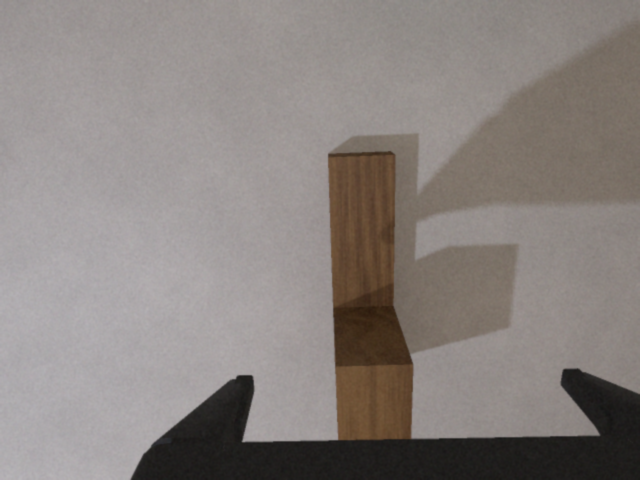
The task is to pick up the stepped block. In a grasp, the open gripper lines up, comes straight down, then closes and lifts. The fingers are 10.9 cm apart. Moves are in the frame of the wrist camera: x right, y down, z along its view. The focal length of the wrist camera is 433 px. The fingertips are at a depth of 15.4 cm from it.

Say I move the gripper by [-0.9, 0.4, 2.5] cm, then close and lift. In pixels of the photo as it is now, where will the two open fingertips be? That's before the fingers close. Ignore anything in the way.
[242, 372] and [506, 367]

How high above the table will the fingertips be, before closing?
6.5 cm

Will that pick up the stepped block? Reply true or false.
true

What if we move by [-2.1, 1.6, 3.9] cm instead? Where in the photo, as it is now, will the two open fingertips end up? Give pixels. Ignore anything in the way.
[220, 389] and [464, 384]

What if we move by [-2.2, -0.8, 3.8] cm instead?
[216, 338] and [462, 332]

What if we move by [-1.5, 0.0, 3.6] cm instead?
[231, 356] and [479, 350]
